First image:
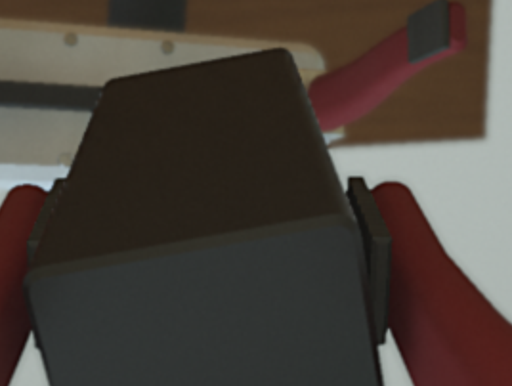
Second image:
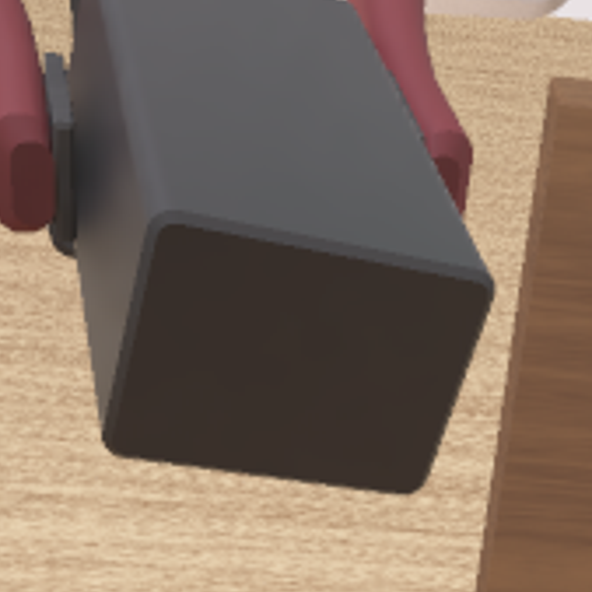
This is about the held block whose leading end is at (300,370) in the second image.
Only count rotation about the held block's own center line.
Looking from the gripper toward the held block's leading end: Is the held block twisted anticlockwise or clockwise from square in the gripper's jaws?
Anticlockwise
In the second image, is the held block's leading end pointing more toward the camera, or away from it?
Toward
